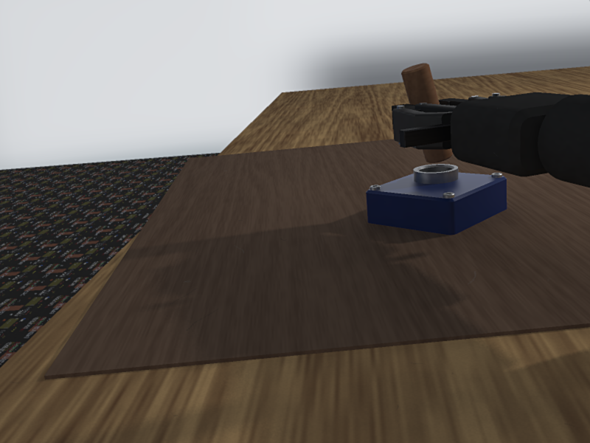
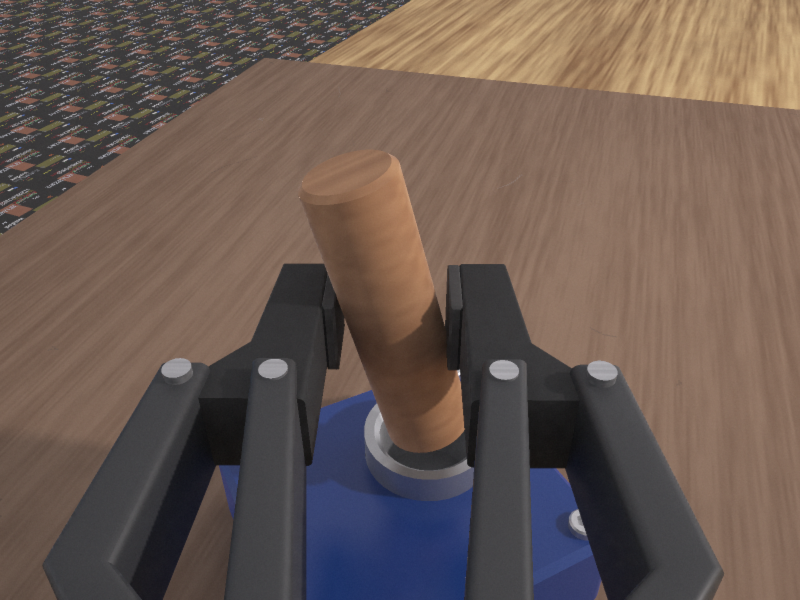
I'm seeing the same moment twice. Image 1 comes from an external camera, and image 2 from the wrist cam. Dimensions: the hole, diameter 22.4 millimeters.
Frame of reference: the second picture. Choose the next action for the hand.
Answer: Tilt the held peg's rear end 14° to the right, pivoting on its leading end. Move the held peg 5.6 mm further from the camera. Then slide it straight in.
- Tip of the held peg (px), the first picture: [439, 158]
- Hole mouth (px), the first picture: [435, 168]
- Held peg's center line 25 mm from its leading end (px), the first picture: [429, 122]
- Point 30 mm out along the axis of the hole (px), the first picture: [433, 123]
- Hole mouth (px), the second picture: [427, 429]
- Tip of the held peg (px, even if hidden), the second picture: [429, 424]
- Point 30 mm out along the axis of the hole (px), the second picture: [429, 328]
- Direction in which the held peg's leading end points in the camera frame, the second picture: [0.25, 0.79, 0.56]
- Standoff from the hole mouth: 7.5 mm
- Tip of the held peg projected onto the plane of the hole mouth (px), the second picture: [428, 447]
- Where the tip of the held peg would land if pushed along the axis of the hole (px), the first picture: [439, 169]

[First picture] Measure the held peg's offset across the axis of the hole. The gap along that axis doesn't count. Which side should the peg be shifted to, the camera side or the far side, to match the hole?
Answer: The far side, 4.8 mm.

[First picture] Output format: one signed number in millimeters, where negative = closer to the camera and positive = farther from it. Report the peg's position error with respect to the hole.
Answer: -4.8
